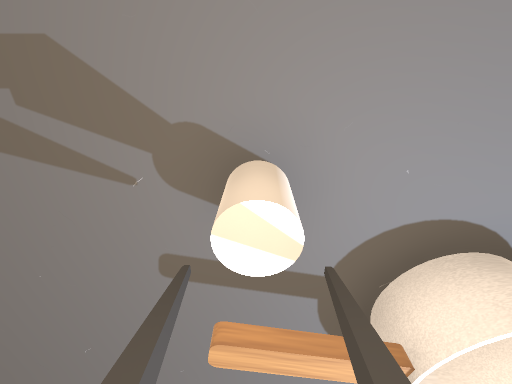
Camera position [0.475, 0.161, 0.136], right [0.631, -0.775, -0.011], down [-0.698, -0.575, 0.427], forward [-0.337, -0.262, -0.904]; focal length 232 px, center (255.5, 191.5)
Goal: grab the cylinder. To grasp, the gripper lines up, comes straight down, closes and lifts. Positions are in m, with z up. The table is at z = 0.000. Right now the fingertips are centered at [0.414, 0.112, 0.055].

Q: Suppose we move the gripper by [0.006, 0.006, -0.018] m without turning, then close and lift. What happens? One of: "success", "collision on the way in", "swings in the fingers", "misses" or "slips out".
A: success

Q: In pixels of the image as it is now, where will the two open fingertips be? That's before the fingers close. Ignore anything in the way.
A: [196, 230] and [316, 231]

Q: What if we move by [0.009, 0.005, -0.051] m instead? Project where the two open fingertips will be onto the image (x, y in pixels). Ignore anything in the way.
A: [211, 198] and [308, 199]

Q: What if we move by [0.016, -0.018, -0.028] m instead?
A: [245, 231] and [354, 231]

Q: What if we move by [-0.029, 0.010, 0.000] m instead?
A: [142, 293] and [267, 294]

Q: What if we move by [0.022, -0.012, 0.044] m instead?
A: [228, 361] and [457, 364]

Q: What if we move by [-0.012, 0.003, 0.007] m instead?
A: [165, 292] and [303, 294]

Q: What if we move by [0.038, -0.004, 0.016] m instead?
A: [245, 243] and [424, 244]

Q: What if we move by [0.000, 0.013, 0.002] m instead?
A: [163, 256] and [304, 257]
